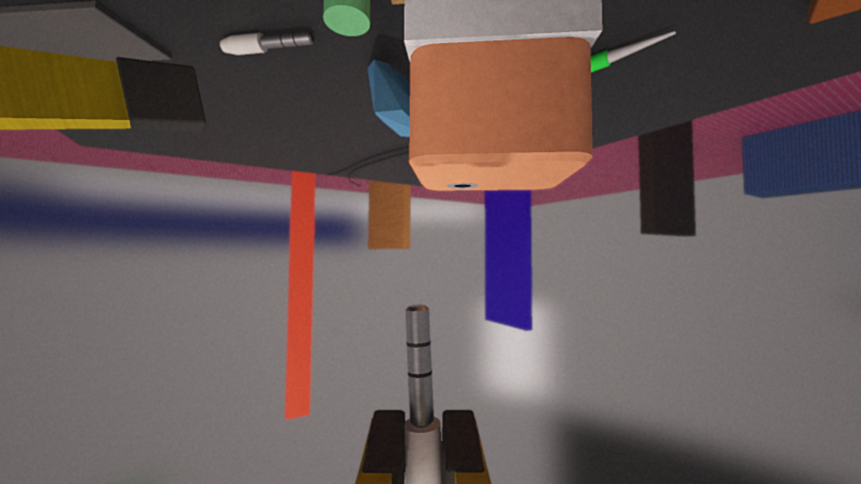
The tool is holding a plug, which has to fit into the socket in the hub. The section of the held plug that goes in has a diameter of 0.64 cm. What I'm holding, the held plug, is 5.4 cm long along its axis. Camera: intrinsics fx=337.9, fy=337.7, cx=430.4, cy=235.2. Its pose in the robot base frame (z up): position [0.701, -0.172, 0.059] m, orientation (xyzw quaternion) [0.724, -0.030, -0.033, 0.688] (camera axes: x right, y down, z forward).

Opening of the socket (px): (462,185)
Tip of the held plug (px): (417,305)
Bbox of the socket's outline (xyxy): [453, 184, 471, 187]
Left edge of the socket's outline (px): (453,185)
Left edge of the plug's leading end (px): (408,306)
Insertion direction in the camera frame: [0.01, -1.00, 0.05]
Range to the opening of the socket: 12.9 cm
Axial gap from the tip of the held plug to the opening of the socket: 39.1 mm
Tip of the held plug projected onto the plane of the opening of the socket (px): (418,159)
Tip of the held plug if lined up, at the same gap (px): (462,290)
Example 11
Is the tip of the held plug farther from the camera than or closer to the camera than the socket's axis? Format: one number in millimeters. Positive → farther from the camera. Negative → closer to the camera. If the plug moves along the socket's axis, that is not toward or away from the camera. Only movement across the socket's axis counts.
-36.4
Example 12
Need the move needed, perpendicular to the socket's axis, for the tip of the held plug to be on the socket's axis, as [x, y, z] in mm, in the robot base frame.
[12.0, -37.1, 0.0]
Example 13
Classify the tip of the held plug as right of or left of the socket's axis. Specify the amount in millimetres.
Left, 13.9 mm
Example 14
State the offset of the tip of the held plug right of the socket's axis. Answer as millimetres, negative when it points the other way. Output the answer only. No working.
-13.9
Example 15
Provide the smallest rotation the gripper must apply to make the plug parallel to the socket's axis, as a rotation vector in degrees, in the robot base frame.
[1, -3, 0]
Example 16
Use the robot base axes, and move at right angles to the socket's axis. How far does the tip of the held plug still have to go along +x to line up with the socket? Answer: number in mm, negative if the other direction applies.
+12.0
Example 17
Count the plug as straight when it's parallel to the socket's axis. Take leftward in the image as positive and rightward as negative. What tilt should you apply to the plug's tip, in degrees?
-3.0°
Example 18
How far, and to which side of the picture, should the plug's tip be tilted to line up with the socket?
3.0° to the right
